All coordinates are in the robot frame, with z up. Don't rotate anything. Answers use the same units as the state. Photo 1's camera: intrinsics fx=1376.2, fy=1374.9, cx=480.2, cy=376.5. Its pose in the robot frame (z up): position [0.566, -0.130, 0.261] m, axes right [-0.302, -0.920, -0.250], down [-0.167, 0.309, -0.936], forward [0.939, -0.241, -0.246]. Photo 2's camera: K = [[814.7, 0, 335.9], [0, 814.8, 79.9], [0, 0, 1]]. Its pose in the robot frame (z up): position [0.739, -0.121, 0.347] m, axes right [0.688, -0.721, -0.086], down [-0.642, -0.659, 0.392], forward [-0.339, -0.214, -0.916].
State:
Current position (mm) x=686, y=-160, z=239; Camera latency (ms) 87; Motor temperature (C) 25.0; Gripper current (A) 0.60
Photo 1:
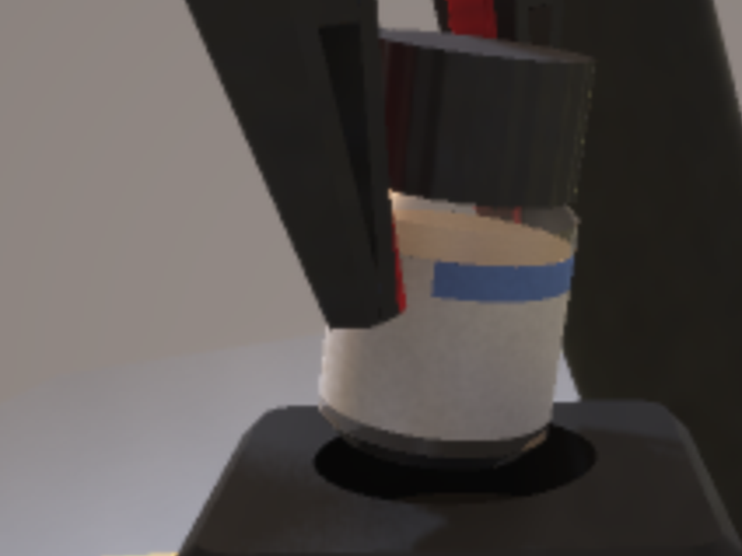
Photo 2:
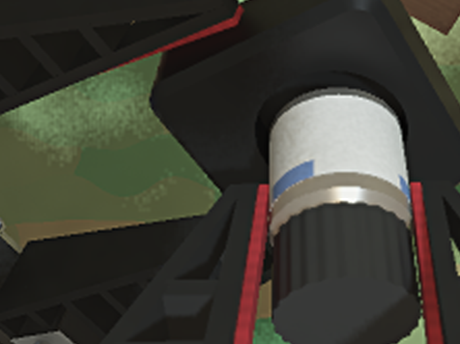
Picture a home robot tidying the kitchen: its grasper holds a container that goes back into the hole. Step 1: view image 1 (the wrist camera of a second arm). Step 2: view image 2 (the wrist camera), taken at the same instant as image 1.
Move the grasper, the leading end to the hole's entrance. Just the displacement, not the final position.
x=-2, y=-1, z=-2
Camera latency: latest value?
87 ms
